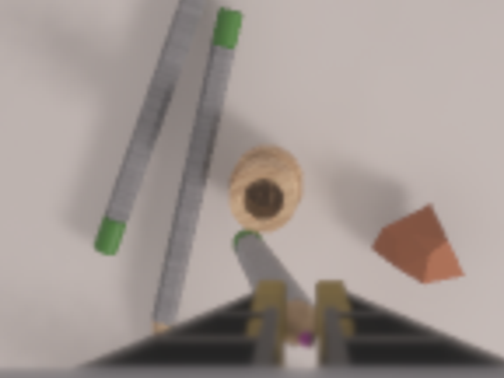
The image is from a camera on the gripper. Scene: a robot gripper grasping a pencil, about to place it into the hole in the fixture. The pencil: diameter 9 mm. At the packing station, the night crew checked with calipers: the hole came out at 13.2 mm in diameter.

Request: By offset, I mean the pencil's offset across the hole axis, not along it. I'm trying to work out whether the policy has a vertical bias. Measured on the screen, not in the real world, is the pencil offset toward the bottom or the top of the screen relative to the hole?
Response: Bottom
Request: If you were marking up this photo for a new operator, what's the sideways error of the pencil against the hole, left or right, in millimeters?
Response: Left, 4 mm
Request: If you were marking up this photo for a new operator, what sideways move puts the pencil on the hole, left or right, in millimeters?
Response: Right, 4 mm
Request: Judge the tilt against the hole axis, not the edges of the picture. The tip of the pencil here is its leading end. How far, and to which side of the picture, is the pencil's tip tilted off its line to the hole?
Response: 7° to the left
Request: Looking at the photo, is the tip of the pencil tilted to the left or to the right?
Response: To the left.
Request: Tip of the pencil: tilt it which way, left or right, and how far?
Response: 7° to the right
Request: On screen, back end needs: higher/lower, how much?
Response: Lower, 5°
